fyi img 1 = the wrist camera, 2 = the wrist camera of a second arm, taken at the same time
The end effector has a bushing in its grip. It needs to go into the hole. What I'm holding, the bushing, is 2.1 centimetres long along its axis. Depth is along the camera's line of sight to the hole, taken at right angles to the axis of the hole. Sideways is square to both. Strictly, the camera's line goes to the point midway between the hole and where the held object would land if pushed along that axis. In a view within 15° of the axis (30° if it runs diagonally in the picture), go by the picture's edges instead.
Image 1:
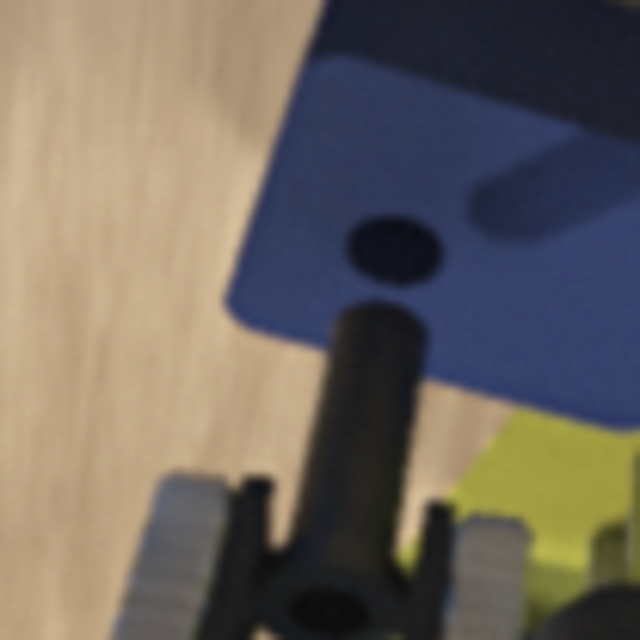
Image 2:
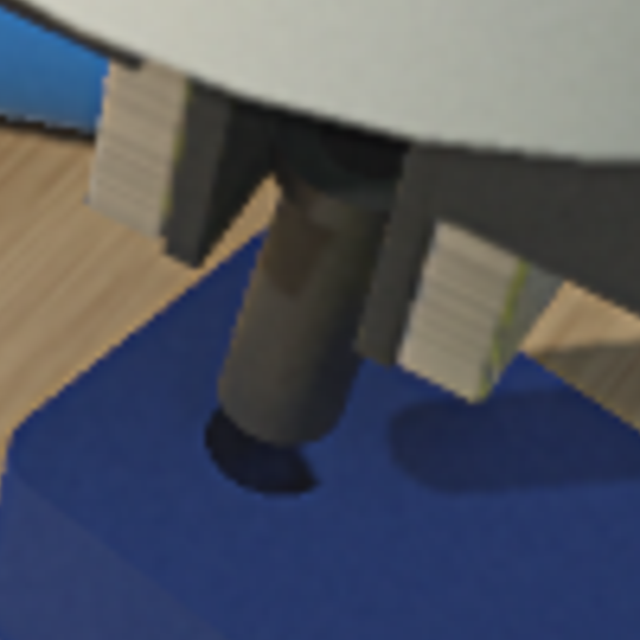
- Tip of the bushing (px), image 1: [380, 334]
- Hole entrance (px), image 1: [395, 251]
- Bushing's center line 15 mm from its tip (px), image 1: [345, 526]
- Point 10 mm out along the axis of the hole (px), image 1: [371, 363]
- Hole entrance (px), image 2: [271, 444]
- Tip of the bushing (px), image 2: [280, 396]
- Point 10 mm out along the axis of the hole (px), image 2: [306, 330]
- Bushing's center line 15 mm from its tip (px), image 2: [343, 216]
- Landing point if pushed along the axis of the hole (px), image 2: [259, 464]
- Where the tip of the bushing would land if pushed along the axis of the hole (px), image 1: [395, 268]
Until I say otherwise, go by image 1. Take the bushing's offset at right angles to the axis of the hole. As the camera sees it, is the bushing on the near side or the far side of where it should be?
the far side
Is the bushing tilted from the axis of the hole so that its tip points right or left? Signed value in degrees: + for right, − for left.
-1
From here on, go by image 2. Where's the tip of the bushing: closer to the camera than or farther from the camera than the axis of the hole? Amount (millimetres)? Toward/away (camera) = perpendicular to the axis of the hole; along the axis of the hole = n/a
2 mm closer
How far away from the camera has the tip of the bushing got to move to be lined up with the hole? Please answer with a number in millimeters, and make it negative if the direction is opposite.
2
